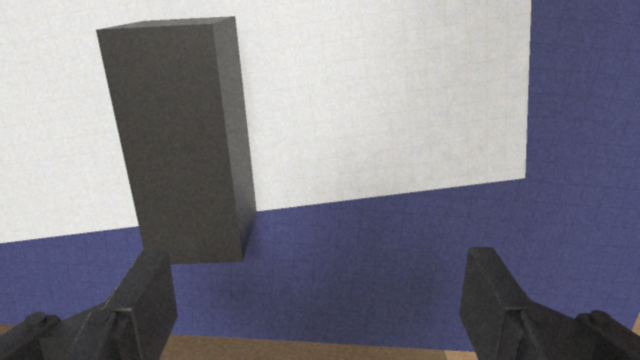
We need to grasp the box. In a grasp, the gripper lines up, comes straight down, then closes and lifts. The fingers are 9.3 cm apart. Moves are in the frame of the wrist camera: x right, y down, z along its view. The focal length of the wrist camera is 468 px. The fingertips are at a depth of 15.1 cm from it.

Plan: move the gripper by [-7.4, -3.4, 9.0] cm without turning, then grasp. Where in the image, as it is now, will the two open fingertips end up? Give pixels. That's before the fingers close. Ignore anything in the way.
[83, 178] and [264, 177]

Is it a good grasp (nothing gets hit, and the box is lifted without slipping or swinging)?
No.
